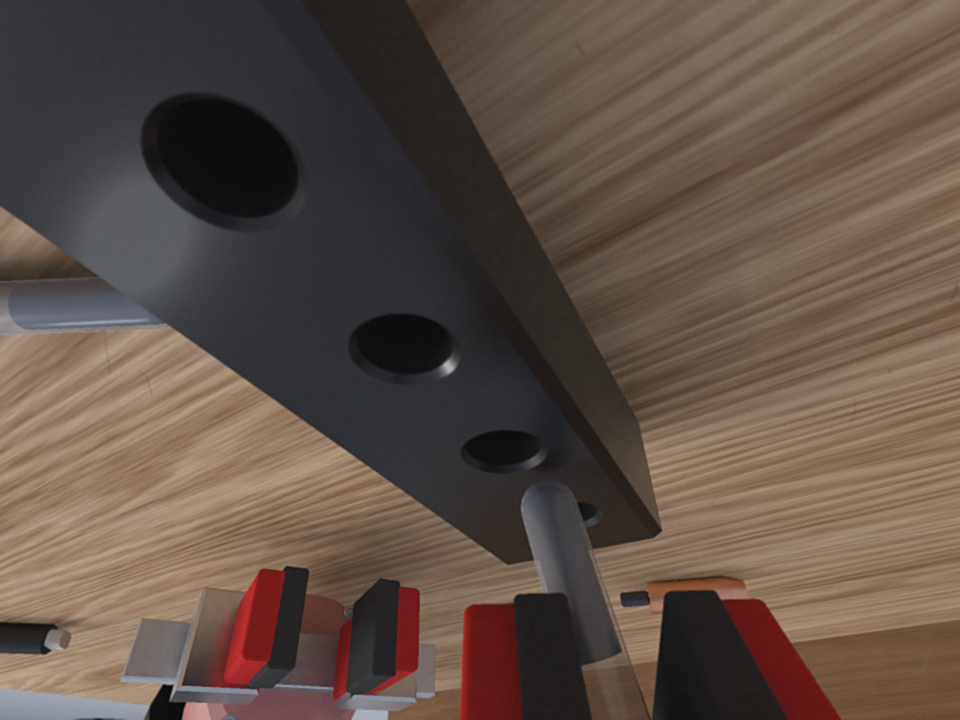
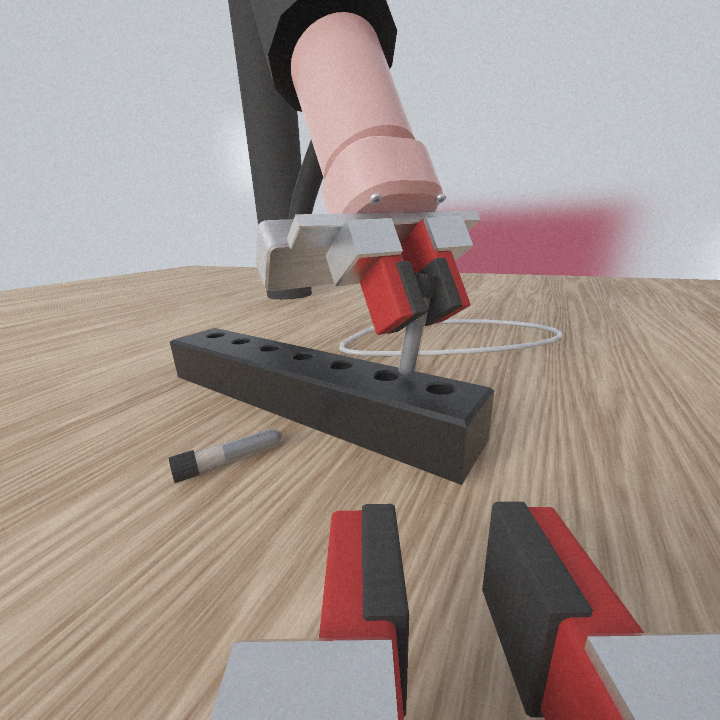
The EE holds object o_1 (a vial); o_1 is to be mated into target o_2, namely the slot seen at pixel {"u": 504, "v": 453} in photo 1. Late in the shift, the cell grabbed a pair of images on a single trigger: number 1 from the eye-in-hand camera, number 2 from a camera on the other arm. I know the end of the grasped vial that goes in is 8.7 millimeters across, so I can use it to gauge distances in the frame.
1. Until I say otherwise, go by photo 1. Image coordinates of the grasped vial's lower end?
(541,483)
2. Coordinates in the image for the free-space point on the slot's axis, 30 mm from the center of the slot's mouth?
(513,674)
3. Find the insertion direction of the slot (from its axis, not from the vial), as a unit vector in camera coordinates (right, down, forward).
[-0.01, -0.78, 0.62]
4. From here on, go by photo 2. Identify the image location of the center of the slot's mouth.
(386,375)
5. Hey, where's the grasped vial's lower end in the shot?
(405,375)
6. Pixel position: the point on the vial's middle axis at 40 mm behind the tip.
(421,290)
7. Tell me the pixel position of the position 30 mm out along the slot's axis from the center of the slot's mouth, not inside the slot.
(385,314)
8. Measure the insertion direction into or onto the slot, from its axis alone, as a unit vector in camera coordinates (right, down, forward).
[0.03, 0.93, 0.36]
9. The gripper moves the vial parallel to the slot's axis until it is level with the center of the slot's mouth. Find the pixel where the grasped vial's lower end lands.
(405,377)
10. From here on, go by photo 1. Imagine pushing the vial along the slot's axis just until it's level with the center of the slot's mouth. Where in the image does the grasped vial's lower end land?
(540,475)
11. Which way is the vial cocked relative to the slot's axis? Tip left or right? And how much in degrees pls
Left, 11°
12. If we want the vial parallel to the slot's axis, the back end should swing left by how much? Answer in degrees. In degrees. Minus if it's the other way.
11
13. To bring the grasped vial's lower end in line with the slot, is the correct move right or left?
Left
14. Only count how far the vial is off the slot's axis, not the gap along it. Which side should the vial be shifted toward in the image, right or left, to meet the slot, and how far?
Left, 5.5 mm
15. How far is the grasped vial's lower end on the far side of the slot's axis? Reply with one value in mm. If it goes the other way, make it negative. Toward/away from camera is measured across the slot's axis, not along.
8.0
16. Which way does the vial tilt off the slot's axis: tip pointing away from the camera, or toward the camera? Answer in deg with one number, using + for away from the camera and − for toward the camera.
-1
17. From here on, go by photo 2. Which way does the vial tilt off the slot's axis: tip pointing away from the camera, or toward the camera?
Toward
